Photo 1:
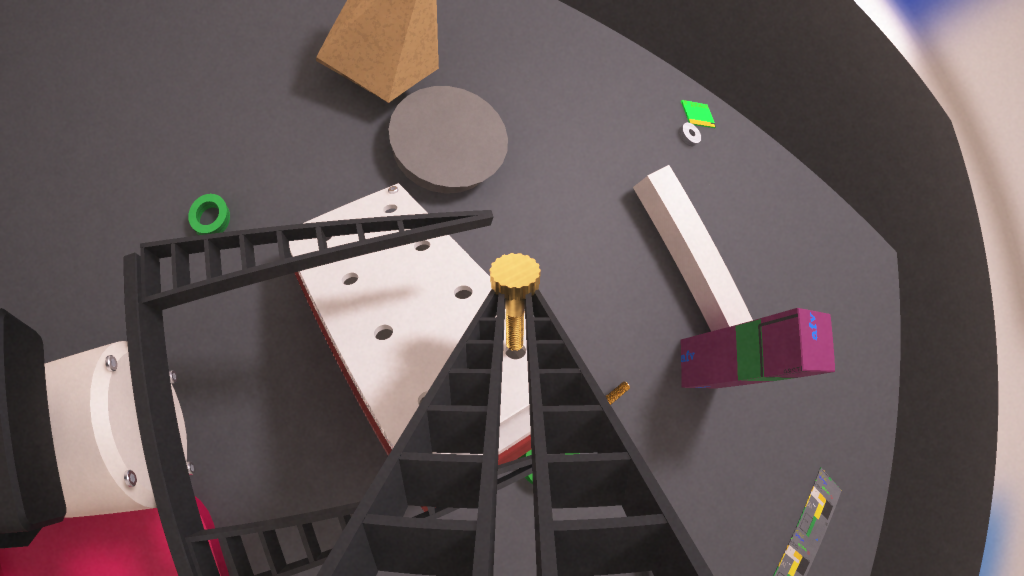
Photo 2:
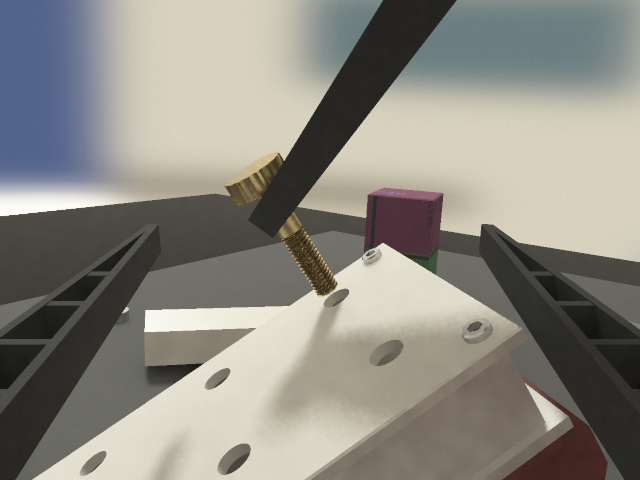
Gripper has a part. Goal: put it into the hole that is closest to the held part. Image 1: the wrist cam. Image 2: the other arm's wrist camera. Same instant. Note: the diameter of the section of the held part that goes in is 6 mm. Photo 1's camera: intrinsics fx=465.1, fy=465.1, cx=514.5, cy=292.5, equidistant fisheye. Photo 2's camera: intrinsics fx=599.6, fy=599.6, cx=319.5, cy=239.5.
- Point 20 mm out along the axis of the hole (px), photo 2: (293, 231)
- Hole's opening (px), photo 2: (336, 298)
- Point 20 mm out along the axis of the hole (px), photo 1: (515, 312)
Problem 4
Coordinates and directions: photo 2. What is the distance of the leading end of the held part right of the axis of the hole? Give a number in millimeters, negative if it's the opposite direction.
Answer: -1
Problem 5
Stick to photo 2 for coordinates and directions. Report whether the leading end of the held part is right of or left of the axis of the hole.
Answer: Left
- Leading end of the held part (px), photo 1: (514, 344)
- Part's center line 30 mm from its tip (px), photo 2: (262, 185)
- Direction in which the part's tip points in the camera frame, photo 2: [0.50, 0.81, 0.31]
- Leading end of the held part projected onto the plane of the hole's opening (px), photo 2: (334, 299)
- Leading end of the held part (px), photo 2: (327, 289)
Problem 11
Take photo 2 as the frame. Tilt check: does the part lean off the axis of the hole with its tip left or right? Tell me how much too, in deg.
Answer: 0 degrees
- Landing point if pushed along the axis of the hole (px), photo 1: (514, 349)
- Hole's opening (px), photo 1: (515, 350)
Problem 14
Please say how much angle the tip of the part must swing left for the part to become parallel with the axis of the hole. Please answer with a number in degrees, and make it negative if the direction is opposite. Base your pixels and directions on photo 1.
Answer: 0
